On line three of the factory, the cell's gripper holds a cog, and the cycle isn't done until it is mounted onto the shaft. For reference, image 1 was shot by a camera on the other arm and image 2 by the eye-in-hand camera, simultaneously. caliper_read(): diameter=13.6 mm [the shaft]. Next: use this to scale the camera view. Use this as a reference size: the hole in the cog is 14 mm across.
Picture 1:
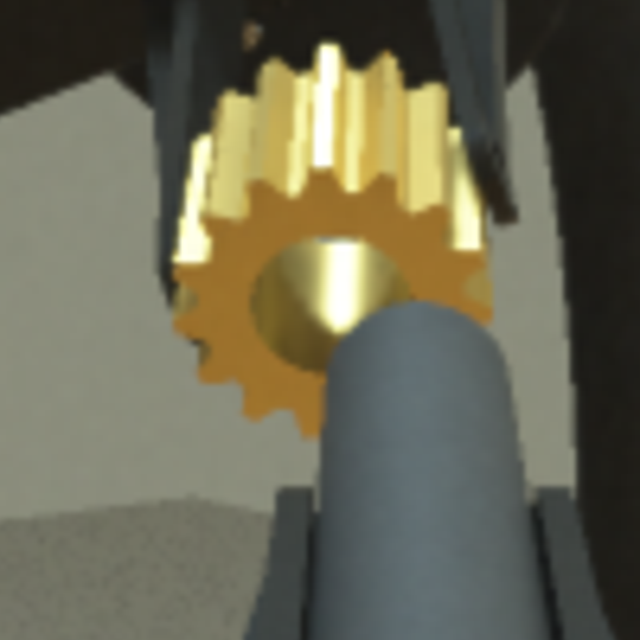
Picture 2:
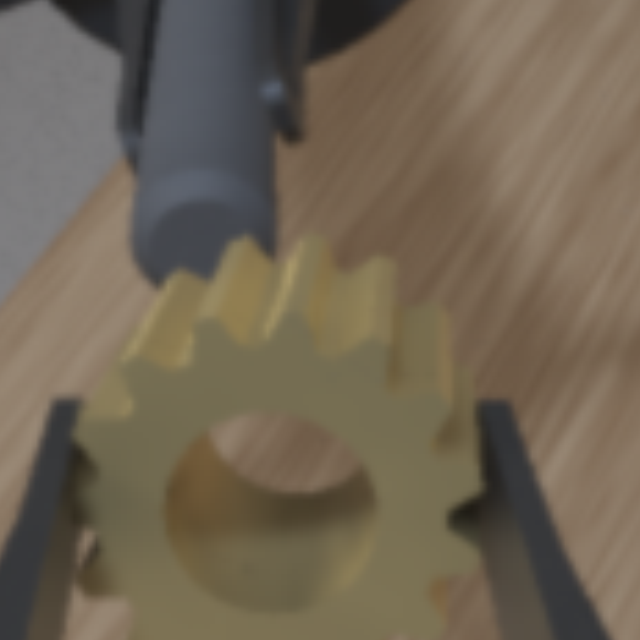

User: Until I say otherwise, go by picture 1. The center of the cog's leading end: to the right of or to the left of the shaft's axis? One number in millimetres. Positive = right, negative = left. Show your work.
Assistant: Leading end at [331, 307], shaft at [417, 380]
Gap along the axis ≈ 27.6 mm
Pushed straight on, it lands at [323, 425]
Its miss has a component of 93.0 px left
Scale that way ≈ 13.5 px/mm
Offset = 93.0 / 13.5 = 6.9 mm
So: -6.9

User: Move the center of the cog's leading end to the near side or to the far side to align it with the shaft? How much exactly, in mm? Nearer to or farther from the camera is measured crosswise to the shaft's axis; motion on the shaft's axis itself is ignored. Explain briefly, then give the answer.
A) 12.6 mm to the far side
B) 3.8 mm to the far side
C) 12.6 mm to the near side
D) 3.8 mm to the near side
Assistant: Picture 1: leading end at [331, 307], shaft at [417, 380]
Picture 2: leading end at [295, 407], shaft at [202, 247]
Let g be the gap along the axis, d the offset away from picture 1's camera, and s the offset to the right in picture 1
s ≈ -6.9 mm
In picture 1 it looks 6.6 mm out along the axis: 0.35 g - 0.94 d - 0.06 s = 6.6
In picture 2 it looks 12.0 mm out along the axis: 0.42 g + 0.81 d + 0.4 s = 12.0
Solving: g = 27.8 mm, d = 3.8 mm
So: D

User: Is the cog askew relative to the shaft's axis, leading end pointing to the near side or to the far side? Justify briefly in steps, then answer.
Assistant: Leading end at [331, 307]
20 mm back along its center line: [337, 195]
If it were straight, that would be at [336, 240]
The difference has a component of 46.3 px to the near side
At about 10.16 px/mm, that's 46.3 / 10.16 = 4.6 mm
Its back end leans asin(4.6 / 20) = 13° that way, so its leading end points to the far side
So: far side
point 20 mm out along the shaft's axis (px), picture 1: [413, 295]
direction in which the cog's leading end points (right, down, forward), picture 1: [-0.01, 0.50, -0.86]
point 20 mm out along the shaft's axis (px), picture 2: [196, 352]
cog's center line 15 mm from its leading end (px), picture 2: [280, 472]
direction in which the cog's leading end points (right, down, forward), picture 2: [0.06, -0.22, 0.97]
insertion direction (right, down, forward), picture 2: [-0.03, -0.42, 0.91]
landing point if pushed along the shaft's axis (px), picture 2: [289, 254]
